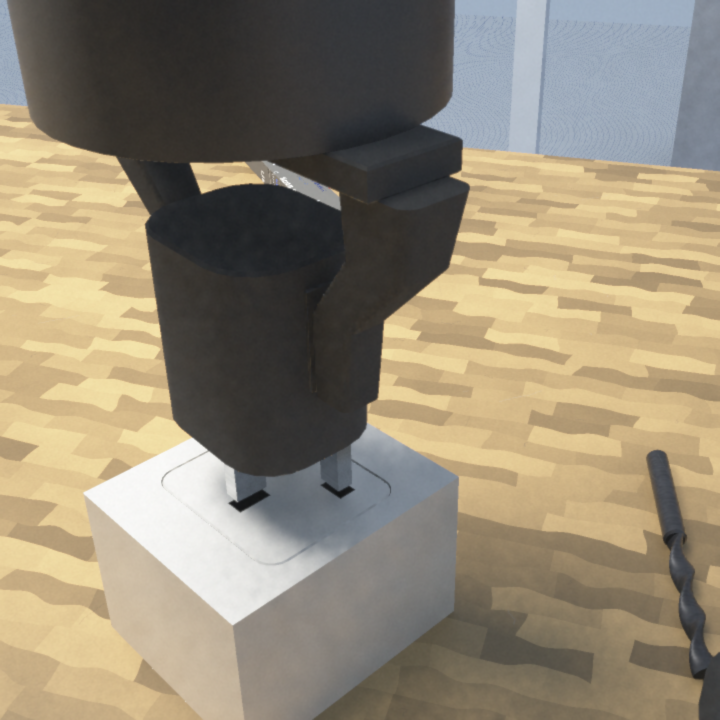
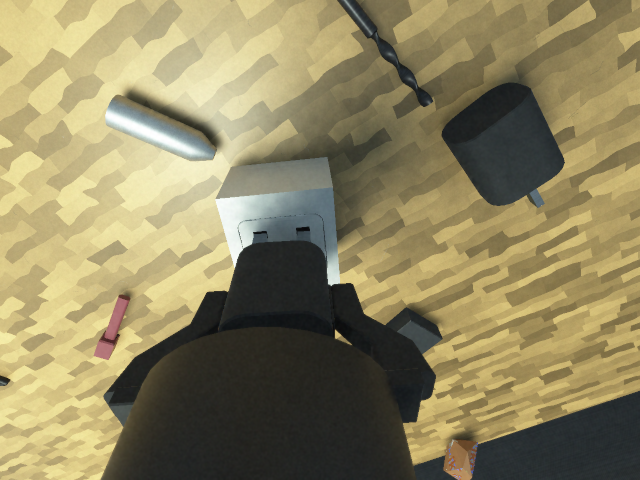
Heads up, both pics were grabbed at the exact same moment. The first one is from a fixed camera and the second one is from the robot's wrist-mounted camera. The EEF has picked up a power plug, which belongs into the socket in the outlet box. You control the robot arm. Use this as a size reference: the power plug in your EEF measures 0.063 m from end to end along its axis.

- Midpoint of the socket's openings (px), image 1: (275, 484)
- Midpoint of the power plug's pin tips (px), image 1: (274, 477)
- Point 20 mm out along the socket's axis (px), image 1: (269, 412)
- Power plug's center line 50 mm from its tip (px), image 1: (257, 282)
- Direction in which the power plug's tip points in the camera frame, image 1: [0.02, 0.85, 0.52]
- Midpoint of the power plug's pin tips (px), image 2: (284, 250)
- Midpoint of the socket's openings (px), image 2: (284, 248)
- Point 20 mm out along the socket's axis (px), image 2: (282, 271)
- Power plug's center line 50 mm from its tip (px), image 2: (278, 321)
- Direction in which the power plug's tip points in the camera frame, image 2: [-0.04, -0.54, 0.84]
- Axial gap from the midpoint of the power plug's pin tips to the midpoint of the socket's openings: 2.0 mm
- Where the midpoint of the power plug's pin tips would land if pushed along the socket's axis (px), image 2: (284, 248)
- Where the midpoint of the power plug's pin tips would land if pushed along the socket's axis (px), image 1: (274, 484)
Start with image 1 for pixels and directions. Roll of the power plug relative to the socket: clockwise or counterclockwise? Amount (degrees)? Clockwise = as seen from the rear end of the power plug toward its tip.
Clockwise, 3°
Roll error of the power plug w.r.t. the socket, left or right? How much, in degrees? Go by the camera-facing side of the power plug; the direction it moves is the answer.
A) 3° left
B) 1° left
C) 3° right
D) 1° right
A
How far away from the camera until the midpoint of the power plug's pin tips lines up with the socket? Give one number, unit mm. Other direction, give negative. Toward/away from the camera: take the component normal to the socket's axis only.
+0.1
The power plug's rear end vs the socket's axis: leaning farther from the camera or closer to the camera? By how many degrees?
0°
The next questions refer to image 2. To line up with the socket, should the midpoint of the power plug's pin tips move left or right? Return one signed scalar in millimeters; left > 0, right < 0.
0.0
